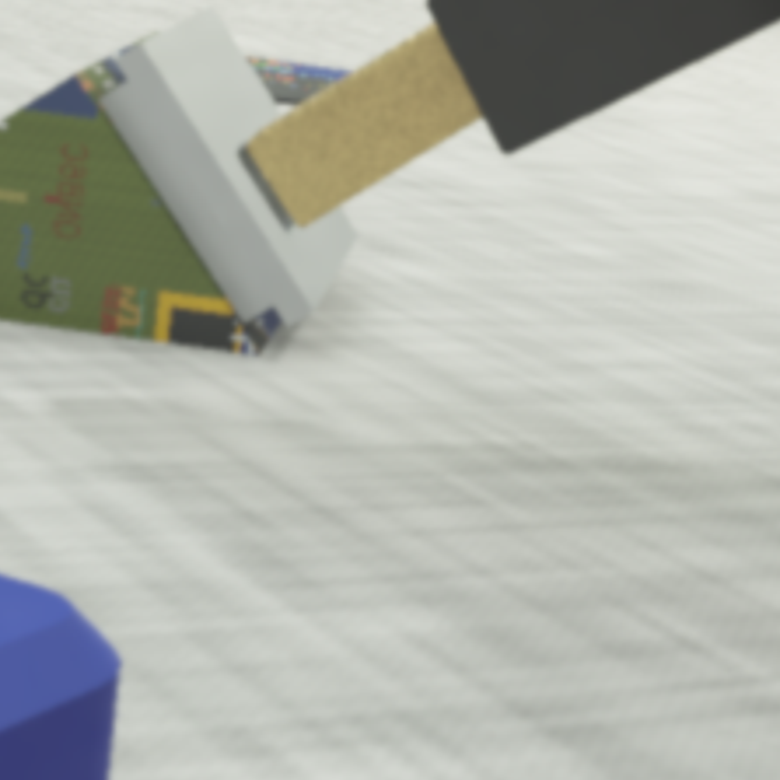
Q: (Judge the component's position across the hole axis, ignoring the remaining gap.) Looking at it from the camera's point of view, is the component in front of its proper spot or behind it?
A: front
